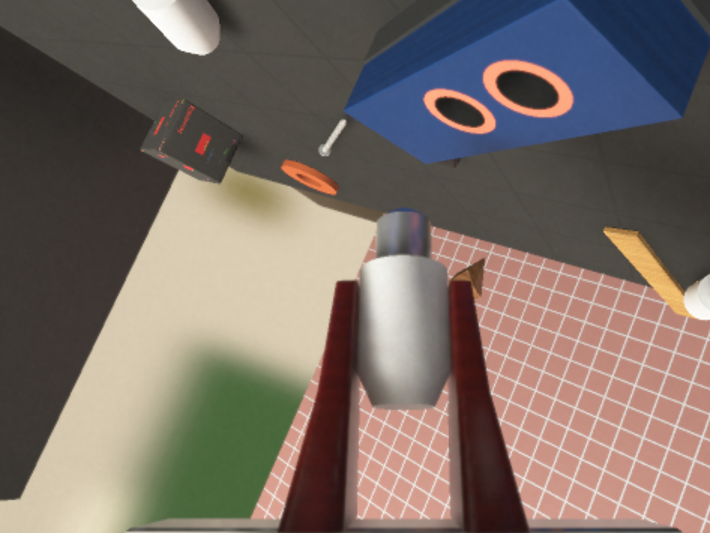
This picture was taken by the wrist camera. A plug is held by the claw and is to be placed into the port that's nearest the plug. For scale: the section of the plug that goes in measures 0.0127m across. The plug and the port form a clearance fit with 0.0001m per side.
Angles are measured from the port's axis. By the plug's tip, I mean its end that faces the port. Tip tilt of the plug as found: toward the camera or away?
As found, the tip is tilted 18° away from the camera.
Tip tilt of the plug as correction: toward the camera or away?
As correction, the tip should be tilted 18° toward the camera.
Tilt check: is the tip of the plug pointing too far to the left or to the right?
left
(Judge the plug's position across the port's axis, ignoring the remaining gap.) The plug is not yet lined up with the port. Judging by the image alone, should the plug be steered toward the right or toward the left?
Toward the right
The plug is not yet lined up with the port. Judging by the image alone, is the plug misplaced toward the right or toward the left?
Toward the left
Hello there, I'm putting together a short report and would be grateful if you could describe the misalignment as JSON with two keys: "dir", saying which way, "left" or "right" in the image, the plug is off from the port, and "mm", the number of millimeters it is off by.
{"dir": "left", "mm": 2.3}
